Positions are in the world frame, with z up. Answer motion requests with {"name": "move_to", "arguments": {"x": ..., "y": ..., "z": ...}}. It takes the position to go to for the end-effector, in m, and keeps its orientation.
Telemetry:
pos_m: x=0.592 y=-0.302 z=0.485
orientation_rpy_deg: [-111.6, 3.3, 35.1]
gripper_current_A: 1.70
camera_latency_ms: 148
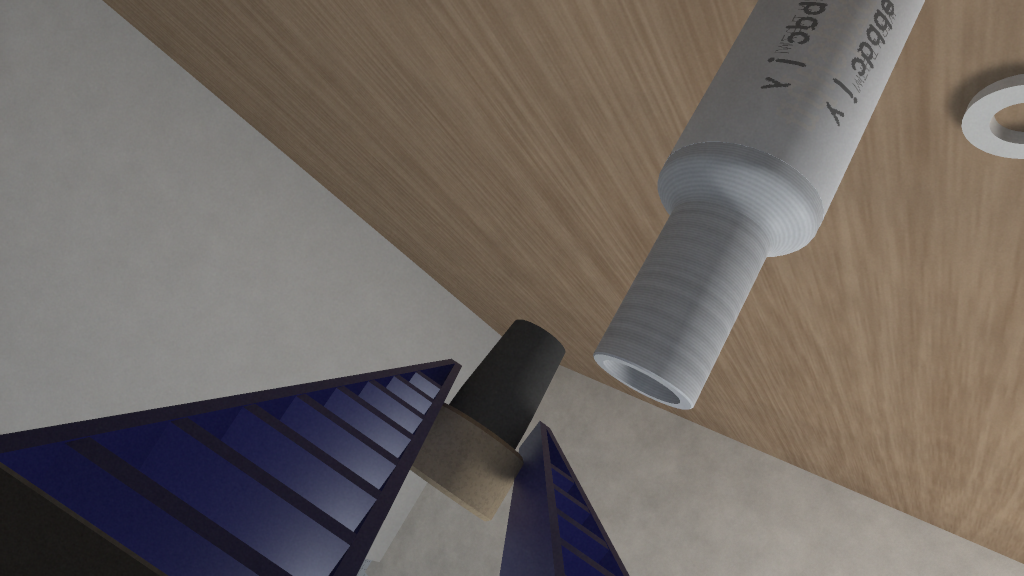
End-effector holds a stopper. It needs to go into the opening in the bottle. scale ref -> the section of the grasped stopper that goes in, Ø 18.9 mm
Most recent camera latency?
148 ms
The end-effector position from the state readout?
x=0.592 y=-0.302 z=0.485
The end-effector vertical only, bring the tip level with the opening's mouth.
{"name": "move_to", "arguments": {"x": 0.592, "y": -0.302, "z": 0.484}}
